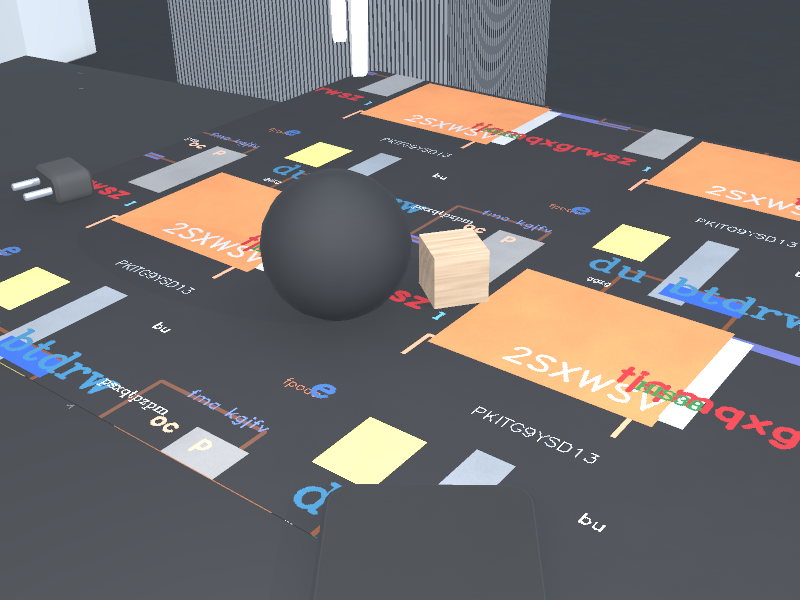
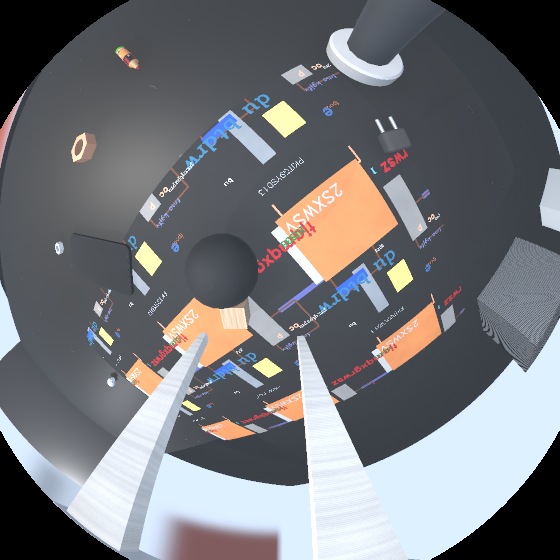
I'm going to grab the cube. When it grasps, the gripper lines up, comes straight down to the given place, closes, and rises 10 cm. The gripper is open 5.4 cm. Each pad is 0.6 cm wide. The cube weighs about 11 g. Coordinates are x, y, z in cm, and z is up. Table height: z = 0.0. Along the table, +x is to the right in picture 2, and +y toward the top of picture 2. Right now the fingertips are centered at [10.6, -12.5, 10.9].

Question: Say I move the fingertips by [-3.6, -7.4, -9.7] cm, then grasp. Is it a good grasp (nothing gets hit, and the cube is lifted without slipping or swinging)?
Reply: No

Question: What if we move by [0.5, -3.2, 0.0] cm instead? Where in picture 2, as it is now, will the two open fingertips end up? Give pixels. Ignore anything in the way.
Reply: [224, 372] and [302, 374]

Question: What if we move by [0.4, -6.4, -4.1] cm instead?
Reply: [238, 362] and [295, 363]
